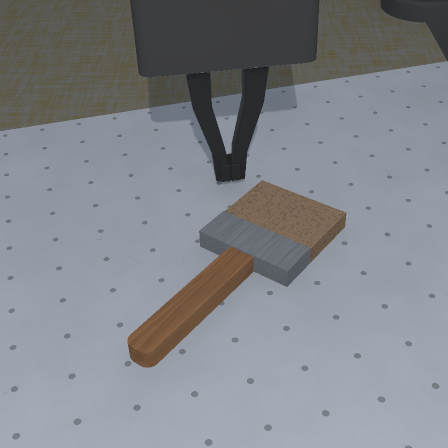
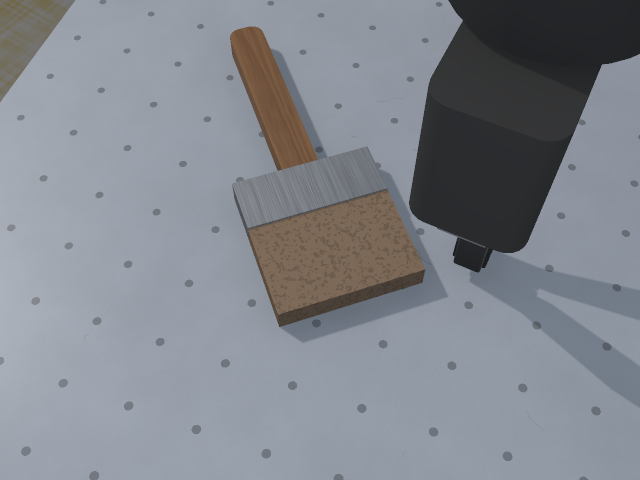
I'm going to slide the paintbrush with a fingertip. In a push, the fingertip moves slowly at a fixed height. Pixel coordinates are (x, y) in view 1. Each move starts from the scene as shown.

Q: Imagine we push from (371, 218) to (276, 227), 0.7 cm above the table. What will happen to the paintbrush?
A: It slides, and turns counterclockwise by about 15° (seen from above).

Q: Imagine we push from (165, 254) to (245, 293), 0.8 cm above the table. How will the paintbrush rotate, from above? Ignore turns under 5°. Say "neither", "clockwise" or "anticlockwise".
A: anticlockwise

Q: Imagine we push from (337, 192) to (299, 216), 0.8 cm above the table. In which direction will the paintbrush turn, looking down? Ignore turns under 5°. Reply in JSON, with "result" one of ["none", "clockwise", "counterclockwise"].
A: {"result": "none"}

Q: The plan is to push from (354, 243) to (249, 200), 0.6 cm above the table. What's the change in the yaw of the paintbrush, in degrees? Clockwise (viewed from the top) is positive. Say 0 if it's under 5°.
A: -40

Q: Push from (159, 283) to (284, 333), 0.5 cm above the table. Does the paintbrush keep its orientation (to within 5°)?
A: No

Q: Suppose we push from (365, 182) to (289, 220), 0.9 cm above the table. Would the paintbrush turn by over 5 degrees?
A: No

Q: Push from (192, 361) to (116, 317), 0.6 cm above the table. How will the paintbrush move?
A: It slides, and turns clockwise by about 25° (seen from above).

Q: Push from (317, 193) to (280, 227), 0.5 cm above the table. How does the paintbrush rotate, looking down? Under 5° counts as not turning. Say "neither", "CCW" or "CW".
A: neither
